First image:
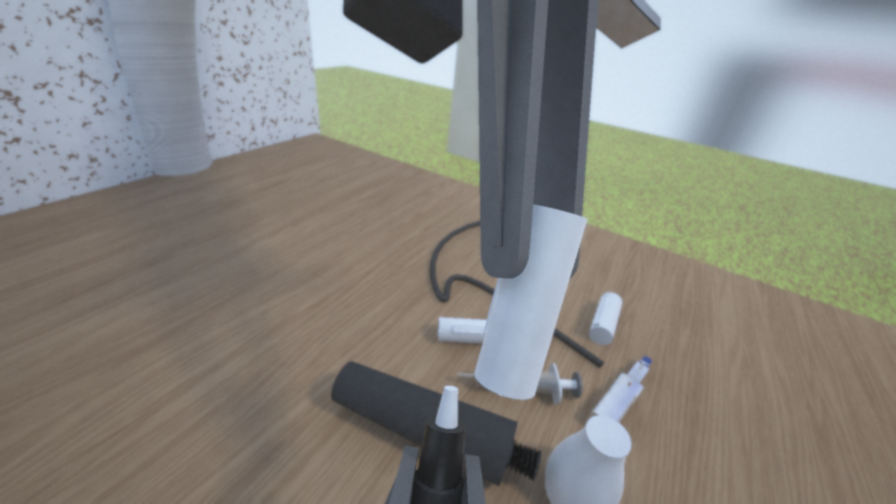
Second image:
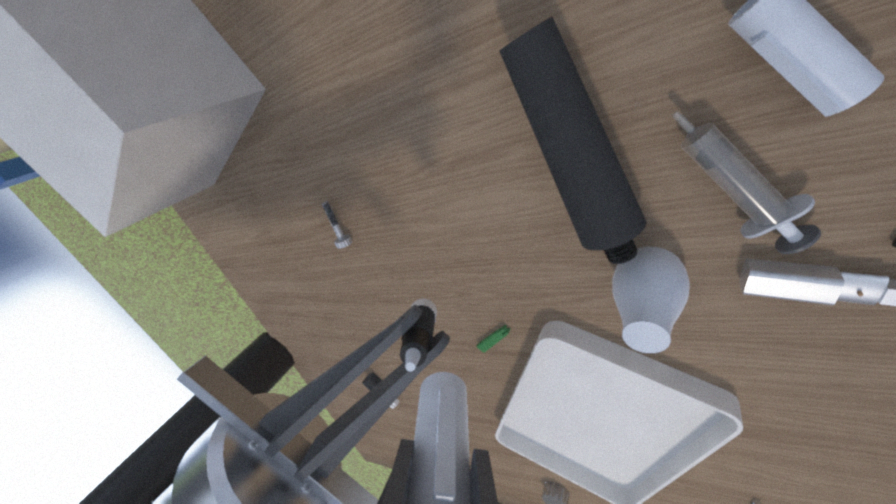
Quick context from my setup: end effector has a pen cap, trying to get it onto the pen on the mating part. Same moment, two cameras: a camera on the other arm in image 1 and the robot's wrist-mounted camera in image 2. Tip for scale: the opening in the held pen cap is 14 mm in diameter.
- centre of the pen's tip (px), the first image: [451, 388]
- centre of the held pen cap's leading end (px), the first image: [504, 383]
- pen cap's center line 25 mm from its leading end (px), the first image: [528, 300]
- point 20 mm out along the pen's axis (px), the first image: [460, 317]
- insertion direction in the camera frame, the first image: [-0.14, 0.99, -0.01]
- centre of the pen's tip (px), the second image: [410, 366]
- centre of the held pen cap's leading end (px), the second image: [443, 390]
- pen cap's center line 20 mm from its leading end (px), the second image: [441, 432]
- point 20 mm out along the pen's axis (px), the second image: [403, 397]
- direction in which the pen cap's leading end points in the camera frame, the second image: [0.02, -0.36, 0.93]
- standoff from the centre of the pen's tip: 2.4 mm
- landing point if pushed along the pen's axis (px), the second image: [443, 386]
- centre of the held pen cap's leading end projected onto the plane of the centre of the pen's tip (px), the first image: [503, 391]
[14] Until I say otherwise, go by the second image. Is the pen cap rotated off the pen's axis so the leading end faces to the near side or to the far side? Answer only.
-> near side
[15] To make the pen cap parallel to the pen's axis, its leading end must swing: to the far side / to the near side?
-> far side
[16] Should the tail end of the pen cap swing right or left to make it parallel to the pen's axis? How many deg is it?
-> 2° left
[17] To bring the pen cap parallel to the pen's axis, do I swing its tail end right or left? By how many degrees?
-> 2° left
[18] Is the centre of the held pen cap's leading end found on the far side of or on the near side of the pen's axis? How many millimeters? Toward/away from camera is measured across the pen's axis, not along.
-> 6.4 mm to the far side
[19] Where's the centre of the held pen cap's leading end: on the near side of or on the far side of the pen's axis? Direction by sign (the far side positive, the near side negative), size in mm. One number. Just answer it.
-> 6.4
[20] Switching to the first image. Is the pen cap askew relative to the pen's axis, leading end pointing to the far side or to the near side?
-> far side
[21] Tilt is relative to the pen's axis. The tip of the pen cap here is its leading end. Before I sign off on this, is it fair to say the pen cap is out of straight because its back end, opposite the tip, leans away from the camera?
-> No
